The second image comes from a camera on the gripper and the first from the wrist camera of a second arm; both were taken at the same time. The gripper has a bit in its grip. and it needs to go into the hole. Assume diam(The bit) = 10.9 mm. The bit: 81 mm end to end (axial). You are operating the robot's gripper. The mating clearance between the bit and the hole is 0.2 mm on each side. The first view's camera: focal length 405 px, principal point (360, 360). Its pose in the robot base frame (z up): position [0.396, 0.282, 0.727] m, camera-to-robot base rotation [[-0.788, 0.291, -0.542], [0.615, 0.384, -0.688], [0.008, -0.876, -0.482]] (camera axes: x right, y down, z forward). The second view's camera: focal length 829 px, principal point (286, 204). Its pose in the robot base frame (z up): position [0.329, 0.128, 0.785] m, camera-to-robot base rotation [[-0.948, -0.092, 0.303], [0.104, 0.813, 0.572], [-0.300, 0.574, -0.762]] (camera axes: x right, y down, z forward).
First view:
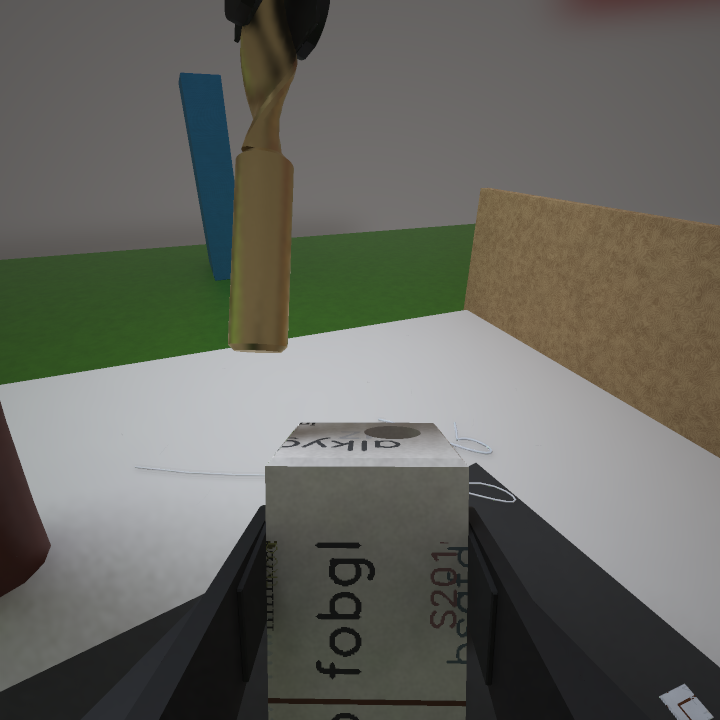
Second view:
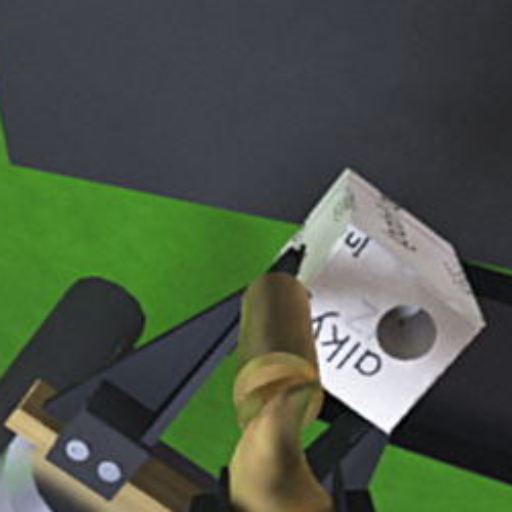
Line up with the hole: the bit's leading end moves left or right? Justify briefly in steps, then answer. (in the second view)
Leading end at (276, 302), hole at (406, 333)
Gap along the axis ≈ 16.1 mm
Pushed straight in, it lands at (282, 269)
Its miss has a component of 122.2 px left
Scale that way ≈ 5.5 px/mm
Offset = 122.2 / 5.5 = 22.2 mm
Answer: Right
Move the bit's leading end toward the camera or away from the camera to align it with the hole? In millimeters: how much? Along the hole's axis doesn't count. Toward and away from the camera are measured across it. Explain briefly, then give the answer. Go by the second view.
The second view: leading end at (276, 302), hole at (406, 333)
The first view: leading end at (258, 351), hole at (392, 432)
Let g be the gap along the axis, d the offset away from the second view's camera, and s the offset to the right in the second view
s ≈ -22.2 mm
In the second view it looks -8.5 mm out along the axis: 0.41 g + 0.9 d + 0.16 s = -8.5
In the first view it looks 14.4 mm out along the axis: 0.97 g - 0.17 d + 0.15 s = 14.4
Solving: g = 16.0 mm, d = -12.8 mm
Answer: Away, 12.8 mm
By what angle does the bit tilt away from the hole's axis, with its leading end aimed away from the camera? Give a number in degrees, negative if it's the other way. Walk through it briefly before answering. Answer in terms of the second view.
Leading end at (276, 302)
50 mm back along its center line: (279, 454)
If it were straight, that would be at (242, 480)
The difference has a component of 24.3 px toward the camera
At about 8.52 px/mm, that's 24.3 / 8.52 = 2.9 mm
Its rear end leans asin(2.9 / 50) = 3° that way, so its leading end points away from the camera
Answer: 3
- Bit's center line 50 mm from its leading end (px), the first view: (267, 91)
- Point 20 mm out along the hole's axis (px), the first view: (392, 330)
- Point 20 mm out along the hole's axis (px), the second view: (416, 384)
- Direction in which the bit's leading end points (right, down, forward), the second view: [-0.02, -0.20, 0.98]
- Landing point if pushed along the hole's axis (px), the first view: (259, 436)
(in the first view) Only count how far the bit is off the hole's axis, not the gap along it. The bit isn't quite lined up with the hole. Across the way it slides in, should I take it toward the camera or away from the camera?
away
